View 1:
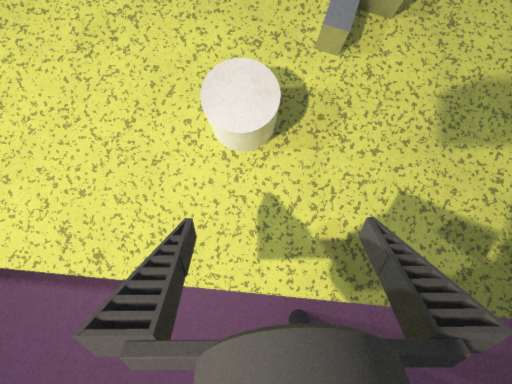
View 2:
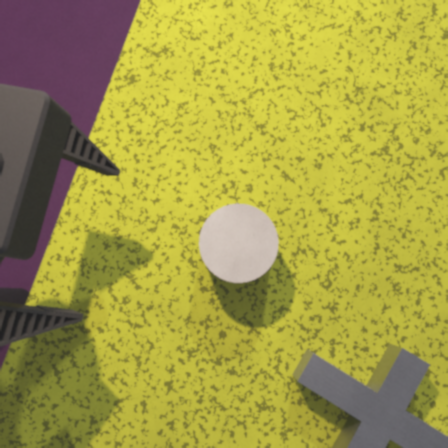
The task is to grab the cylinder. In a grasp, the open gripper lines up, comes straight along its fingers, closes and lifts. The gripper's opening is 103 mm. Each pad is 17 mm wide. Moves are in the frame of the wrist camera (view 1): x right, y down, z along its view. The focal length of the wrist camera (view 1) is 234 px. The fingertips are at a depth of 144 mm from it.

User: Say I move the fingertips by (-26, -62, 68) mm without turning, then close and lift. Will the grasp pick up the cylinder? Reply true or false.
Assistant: false
